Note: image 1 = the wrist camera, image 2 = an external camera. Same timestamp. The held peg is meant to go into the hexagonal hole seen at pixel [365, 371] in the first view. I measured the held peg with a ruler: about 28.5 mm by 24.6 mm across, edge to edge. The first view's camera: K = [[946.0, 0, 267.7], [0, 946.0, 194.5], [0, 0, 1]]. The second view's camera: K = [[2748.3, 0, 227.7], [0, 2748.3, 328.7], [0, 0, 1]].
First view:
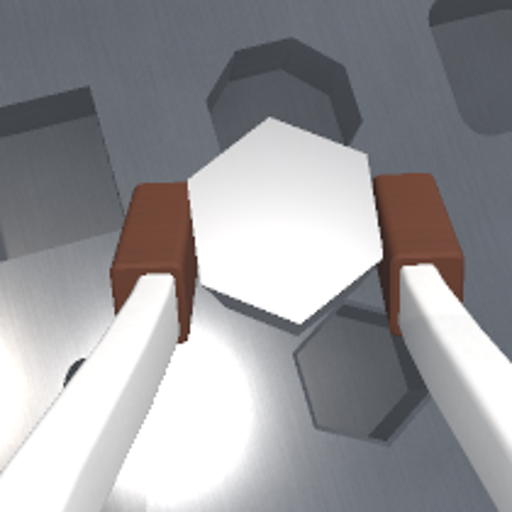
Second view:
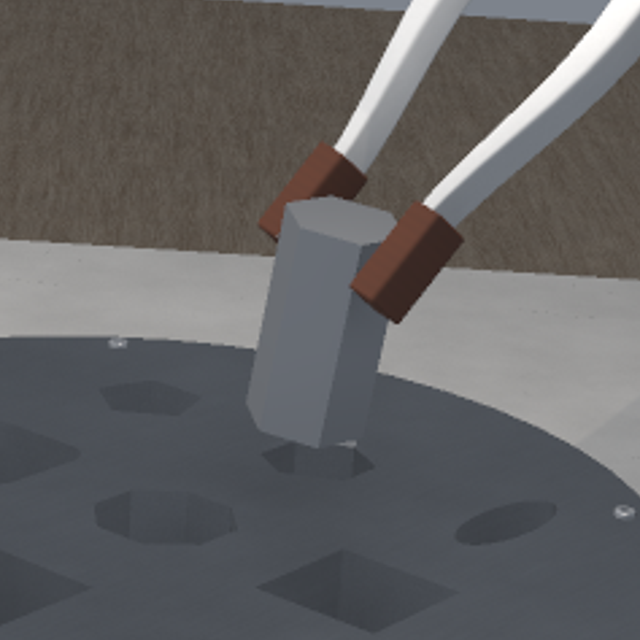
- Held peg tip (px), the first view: [286, 260]
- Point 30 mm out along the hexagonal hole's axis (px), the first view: [402, 365]
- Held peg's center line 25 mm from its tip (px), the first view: [285, 242]
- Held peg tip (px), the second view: [304, 420]
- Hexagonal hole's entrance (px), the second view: [319, 457]
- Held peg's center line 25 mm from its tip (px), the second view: [324, 321]
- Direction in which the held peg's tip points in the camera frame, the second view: [-0.18, 0.90, 0.39]
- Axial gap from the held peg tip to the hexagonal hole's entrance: 18.8 mm
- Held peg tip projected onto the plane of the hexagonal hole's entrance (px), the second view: [297, 496]
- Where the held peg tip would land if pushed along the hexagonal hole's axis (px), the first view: [274, 274]
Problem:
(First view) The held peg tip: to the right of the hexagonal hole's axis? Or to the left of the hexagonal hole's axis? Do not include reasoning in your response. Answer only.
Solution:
Left
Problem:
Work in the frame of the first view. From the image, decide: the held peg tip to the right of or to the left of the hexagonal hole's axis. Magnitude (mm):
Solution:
18.7 mm left
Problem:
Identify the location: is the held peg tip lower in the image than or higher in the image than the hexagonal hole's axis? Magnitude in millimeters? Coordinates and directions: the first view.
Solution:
19.7 mm higher
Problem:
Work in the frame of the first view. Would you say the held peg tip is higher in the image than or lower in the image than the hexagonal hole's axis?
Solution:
Higher
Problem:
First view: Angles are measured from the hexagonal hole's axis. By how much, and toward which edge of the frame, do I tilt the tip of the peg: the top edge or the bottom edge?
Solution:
2° toward the bottom edge
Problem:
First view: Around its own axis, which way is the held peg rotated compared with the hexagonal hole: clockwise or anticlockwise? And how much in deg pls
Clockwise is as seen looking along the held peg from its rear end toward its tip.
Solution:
8° clockwise
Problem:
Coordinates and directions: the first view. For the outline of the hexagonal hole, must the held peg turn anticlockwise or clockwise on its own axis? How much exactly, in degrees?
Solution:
8° anticlockwise
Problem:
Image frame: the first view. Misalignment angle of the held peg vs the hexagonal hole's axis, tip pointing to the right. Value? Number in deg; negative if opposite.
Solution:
8
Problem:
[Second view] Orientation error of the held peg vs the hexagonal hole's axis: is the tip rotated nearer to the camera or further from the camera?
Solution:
Further
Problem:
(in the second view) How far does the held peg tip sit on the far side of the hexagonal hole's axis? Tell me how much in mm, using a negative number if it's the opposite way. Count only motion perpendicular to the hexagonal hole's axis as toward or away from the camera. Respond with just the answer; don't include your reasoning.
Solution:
-26.8
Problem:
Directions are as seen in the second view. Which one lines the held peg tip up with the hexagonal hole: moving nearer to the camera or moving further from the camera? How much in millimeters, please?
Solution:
26.8 mm further
